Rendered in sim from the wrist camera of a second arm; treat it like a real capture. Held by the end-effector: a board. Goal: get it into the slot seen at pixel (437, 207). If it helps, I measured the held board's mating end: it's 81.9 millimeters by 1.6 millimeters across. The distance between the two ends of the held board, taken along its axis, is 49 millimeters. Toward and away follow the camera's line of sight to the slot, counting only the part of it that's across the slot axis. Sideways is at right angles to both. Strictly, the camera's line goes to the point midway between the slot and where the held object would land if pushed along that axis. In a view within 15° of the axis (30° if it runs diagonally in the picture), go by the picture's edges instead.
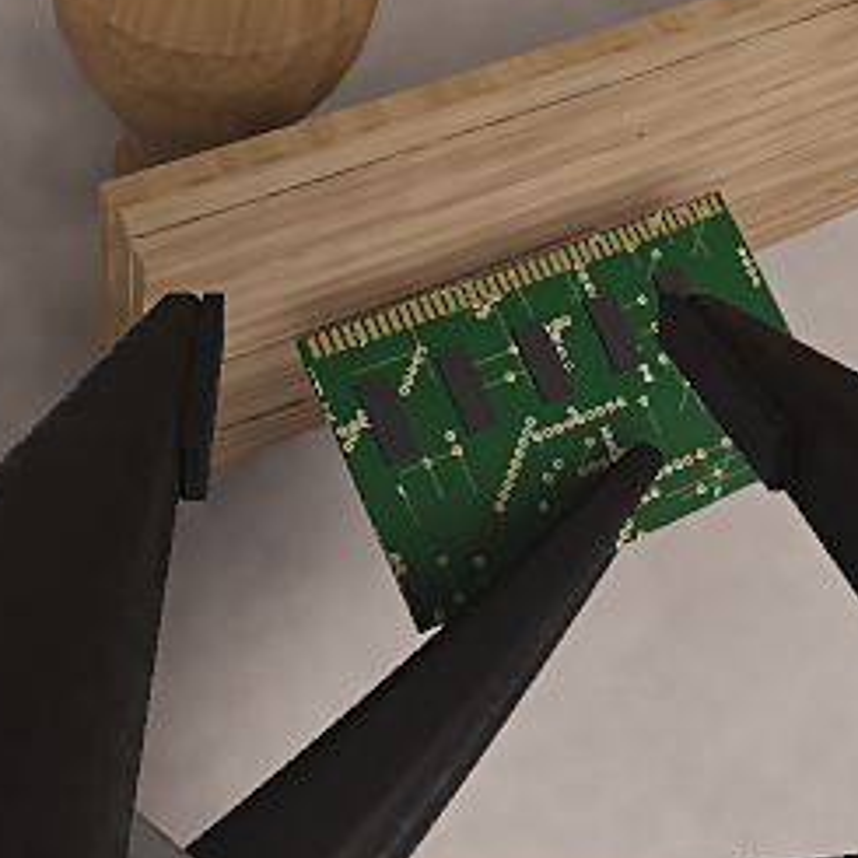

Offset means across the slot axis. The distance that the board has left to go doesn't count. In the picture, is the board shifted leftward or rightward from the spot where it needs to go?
It's shifted rightward.
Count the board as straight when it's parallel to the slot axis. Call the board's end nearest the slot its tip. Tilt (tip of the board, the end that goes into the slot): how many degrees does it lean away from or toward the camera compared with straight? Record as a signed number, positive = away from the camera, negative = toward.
-9°
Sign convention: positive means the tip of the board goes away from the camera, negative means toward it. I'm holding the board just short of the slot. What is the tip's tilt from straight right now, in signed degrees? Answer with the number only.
-9
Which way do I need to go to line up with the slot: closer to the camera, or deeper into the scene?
Closer to the camera.
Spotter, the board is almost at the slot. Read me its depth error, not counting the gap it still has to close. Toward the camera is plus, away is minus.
-13 mm
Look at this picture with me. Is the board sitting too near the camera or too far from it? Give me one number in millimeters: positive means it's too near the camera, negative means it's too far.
-13 mm
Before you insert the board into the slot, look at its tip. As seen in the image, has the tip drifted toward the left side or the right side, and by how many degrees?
The right side, 6 degrees
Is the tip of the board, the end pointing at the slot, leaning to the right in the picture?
Yes
